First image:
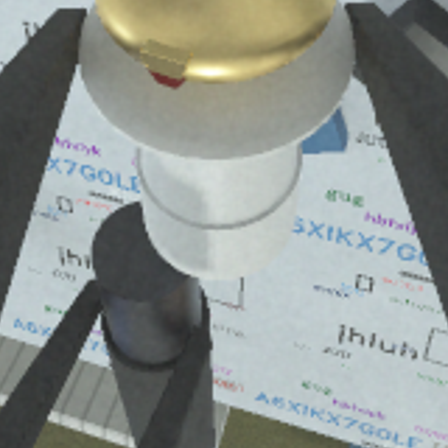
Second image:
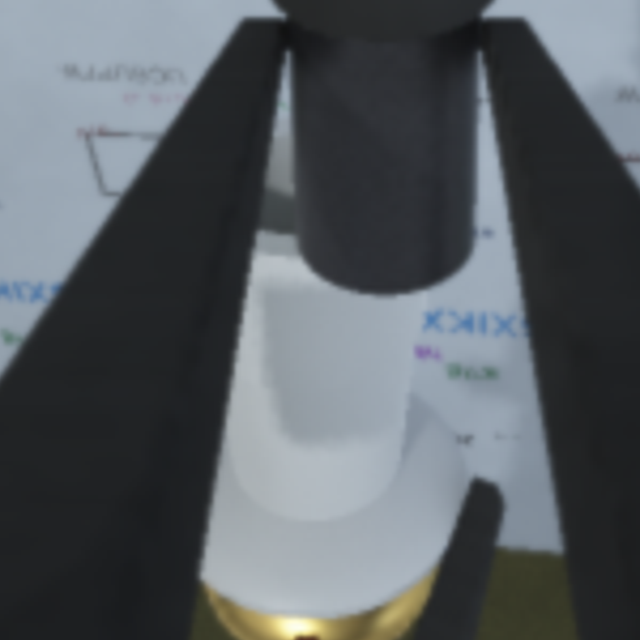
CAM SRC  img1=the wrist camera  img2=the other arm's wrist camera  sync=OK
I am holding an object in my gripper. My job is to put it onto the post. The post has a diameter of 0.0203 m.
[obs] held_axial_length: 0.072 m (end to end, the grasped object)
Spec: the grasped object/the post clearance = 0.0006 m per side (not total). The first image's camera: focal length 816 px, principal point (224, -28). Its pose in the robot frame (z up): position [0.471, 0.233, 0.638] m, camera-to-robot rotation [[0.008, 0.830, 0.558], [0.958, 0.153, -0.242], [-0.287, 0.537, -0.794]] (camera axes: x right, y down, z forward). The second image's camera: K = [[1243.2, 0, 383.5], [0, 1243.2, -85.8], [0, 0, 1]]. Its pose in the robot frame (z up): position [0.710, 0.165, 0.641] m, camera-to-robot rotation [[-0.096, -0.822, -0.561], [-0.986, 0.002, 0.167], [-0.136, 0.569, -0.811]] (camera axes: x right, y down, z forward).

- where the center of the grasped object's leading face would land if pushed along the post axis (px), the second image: (305, 167)
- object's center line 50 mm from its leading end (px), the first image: (216, 43)
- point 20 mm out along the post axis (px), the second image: (387, 370)
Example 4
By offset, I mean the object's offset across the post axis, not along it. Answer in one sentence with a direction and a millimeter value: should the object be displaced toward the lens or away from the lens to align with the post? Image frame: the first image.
It should be displaced 5.9 mm toward the lens.
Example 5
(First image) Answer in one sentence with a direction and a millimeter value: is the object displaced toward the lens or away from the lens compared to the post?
It is displaced 5.9 mm away from the lens.
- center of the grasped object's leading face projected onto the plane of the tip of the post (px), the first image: (220, 211)
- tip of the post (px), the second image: (385, 234)
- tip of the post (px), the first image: (144, 248)
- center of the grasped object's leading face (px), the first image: (219, 206)
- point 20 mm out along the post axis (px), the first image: (135, 195)
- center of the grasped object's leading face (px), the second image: (306, 180)
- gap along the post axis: 1.9 mm
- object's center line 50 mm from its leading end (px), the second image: (318, 477)
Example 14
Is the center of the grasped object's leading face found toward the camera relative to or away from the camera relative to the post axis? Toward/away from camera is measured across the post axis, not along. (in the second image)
away
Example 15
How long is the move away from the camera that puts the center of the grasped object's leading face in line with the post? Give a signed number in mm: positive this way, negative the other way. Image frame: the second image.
-13.5
